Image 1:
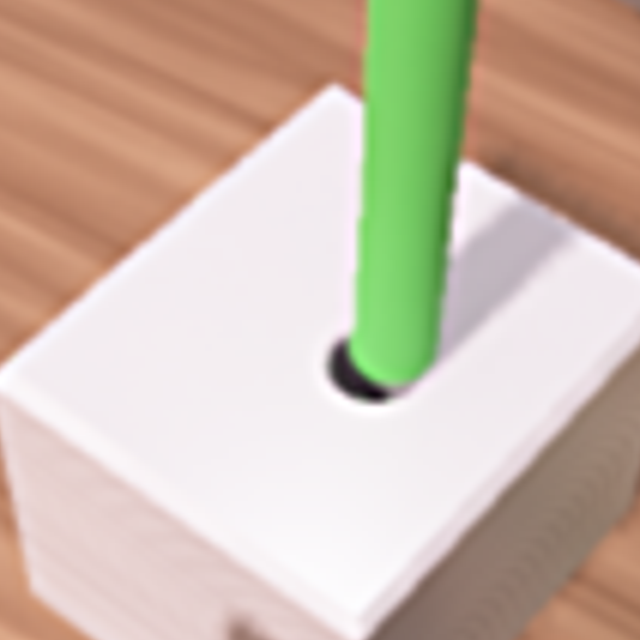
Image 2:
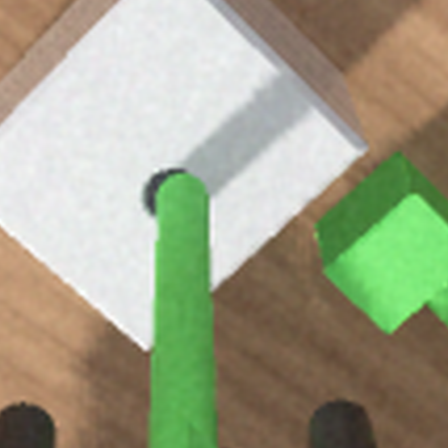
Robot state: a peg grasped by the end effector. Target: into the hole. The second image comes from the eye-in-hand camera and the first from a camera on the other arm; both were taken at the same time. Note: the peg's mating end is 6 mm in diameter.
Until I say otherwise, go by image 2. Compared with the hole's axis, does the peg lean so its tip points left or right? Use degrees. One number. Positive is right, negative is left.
0

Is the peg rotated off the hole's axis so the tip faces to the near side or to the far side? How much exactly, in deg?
4° to the near side

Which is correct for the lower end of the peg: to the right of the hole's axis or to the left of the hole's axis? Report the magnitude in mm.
1.4 mm right

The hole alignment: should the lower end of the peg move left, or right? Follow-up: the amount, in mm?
1.4 mm left

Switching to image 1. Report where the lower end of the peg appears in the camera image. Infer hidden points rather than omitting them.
(394, 353)

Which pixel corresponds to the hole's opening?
(374, 362)

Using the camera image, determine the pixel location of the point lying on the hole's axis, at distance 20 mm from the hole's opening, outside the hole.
(386, 160)

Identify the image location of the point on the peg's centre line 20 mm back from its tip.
(410, 165)

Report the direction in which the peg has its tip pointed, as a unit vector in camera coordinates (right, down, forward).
[-0.01, 0.48, 0.87]

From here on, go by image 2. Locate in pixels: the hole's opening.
(171, 196)

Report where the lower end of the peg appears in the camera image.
(182, 193)

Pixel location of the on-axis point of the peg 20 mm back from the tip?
(183, 276)

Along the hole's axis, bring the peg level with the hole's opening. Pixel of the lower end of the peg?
(182, 192)

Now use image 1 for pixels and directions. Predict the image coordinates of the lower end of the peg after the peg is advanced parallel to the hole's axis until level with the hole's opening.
(394, 355)
